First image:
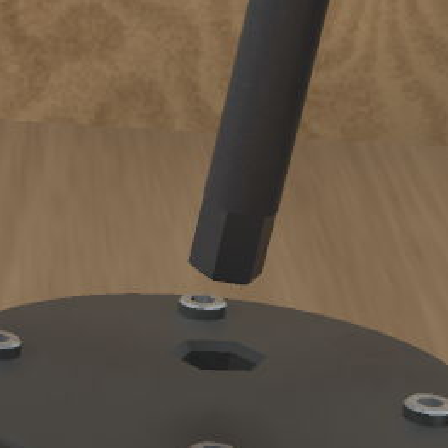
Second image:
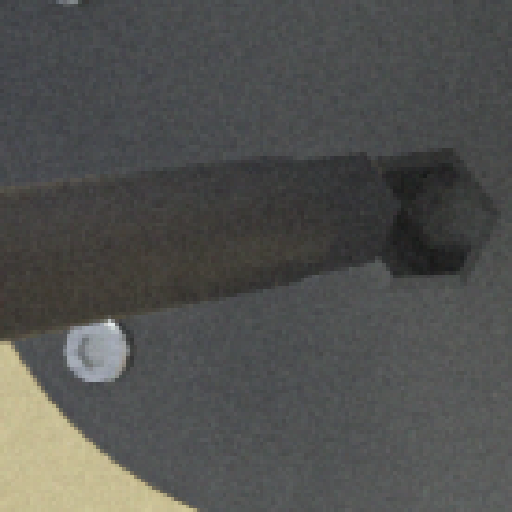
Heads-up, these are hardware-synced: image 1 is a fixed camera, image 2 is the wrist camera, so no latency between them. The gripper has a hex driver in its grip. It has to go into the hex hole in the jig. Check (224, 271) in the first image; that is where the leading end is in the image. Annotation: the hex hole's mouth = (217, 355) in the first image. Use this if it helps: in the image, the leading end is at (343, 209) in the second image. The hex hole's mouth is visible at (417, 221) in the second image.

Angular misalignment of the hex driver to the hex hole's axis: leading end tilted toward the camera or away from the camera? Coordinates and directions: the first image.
Away
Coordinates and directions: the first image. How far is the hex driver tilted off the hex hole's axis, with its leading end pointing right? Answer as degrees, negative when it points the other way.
-8
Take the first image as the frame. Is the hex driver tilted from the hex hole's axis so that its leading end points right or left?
Left
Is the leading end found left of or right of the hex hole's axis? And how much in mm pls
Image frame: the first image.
0.0 mm
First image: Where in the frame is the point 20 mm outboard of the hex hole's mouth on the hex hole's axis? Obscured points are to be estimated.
(229, 209)
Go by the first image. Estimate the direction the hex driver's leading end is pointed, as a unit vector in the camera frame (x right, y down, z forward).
[-0.16, 0.94, 0.30]
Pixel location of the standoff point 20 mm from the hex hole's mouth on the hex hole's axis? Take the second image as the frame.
(322, 226)
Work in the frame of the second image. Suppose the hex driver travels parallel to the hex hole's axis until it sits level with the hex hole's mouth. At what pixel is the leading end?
(399, 207)
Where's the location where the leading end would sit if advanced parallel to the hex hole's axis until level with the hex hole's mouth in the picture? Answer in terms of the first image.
(217, 359)
